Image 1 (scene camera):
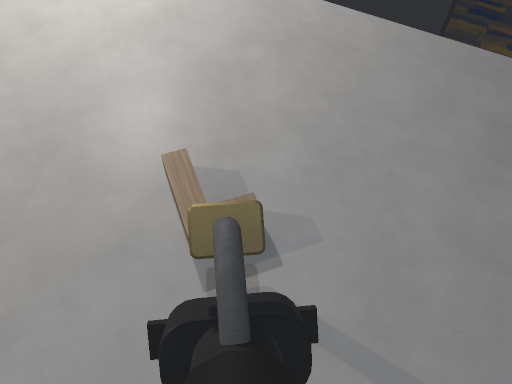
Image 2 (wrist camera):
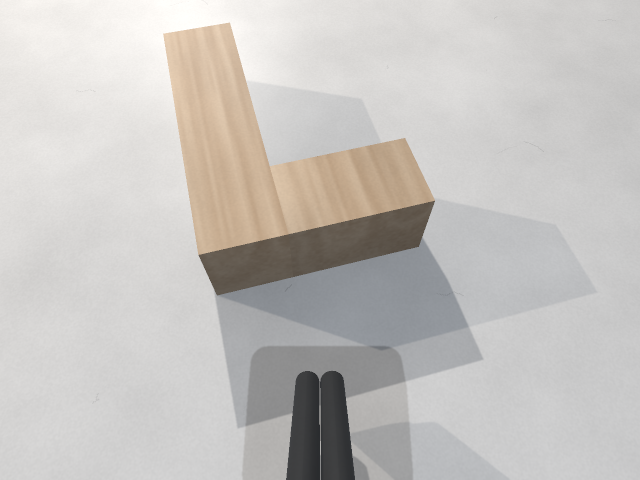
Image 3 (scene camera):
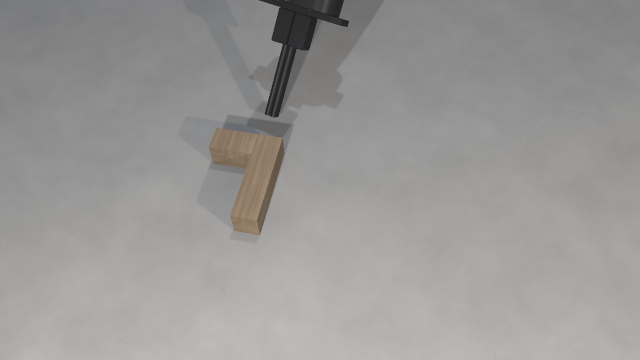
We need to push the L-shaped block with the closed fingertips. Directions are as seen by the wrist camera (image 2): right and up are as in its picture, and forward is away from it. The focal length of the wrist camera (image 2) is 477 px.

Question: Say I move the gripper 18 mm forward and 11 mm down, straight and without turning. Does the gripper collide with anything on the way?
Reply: Yes.

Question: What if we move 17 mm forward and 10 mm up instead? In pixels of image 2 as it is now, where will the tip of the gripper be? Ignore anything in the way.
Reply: [319, 340]
